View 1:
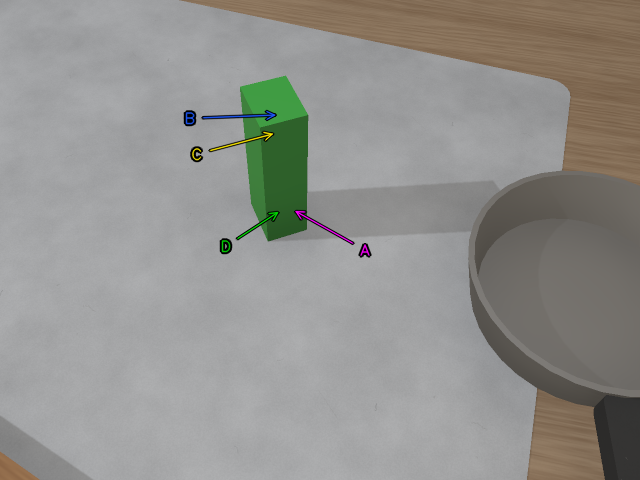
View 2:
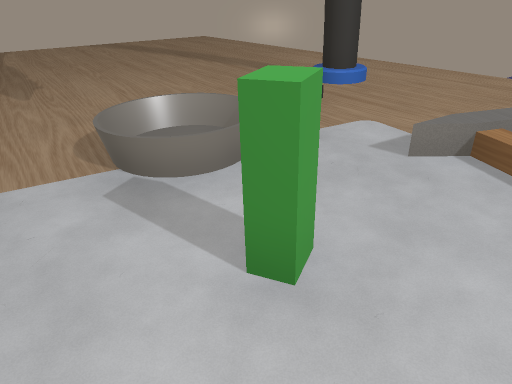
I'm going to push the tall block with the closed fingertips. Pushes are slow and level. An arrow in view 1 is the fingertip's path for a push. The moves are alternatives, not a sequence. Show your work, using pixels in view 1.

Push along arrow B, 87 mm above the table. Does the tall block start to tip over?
Center of mass: [276, 164]
Path: [203, 117] to [274, 115]
The push is 87 mm up, and the edge of the base is 15 mm past the center of mass.
Tipping takes table friction over about 0.2, and most tables have more.
Answer: Yes

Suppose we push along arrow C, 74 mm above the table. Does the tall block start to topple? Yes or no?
Center of mass: [276, 164]
Path: [210, 150] to [272, 134]
The push is 74 mm up, and the edge of the base is 13 mm past the center of mass.
Tipping takes table friction over about 0.2, and most tables have more.
Answer: Yes
